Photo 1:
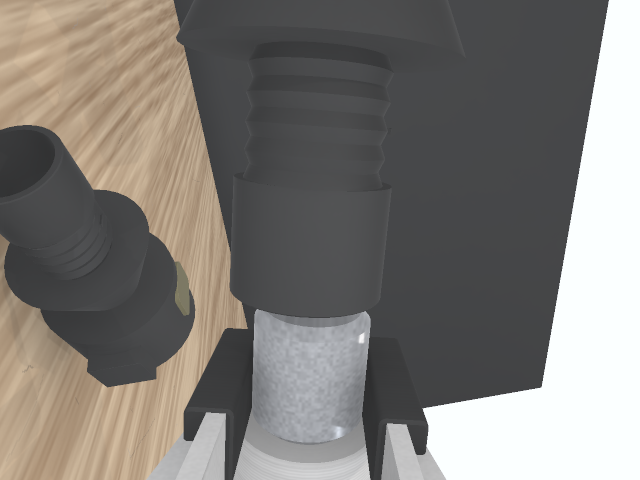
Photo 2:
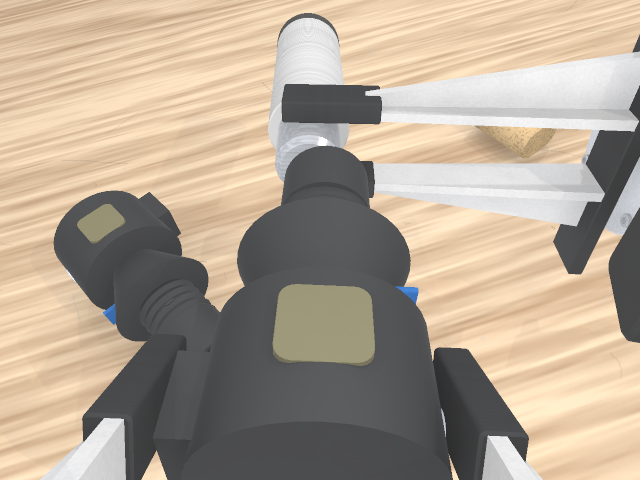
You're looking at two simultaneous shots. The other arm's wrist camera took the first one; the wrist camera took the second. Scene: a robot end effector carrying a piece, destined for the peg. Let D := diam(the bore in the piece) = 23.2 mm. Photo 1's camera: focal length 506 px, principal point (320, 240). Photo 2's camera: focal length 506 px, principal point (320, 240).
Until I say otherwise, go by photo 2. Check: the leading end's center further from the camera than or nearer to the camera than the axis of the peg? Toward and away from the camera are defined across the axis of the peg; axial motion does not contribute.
further
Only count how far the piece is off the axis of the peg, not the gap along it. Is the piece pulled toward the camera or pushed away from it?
pushed
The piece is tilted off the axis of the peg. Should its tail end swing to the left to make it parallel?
no
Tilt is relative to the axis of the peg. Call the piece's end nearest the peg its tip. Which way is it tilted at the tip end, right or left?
right
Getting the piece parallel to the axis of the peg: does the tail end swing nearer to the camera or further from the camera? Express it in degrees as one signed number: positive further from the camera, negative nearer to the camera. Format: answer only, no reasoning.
1
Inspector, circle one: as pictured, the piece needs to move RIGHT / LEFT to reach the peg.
Left
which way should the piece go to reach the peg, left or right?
left
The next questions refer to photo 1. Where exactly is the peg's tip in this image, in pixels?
(313, 306)
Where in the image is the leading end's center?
(305, 290)
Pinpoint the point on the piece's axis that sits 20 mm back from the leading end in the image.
(313, 181)
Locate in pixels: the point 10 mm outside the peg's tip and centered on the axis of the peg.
(316, 257)
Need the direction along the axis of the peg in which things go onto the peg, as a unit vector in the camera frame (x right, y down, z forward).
[-0.06, 0.96, 0.26]
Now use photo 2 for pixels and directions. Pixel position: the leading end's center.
(326, 181)
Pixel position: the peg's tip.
(309, 168)
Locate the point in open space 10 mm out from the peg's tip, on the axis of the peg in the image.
(309, 185)
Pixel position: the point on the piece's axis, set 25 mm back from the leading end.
(324, 230)
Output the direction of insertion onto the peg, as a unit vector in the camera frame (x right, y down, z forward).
[-0.02, -0.66, 0.75]
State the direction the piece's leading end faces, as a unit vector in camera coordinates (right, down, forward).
[0.03, -0.65, 0.76]
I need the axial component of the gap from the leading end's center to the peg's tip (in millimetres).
5.4
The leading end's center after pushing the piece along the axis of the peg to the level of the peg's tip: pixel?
(325, 172)
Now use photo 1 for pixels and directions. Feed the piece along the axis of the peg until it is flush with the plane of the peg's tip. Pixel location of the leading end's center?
(303, 317)
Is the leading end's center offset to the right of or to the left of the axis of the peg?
left
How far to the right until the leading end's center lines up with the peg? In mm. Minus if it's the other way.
1.7
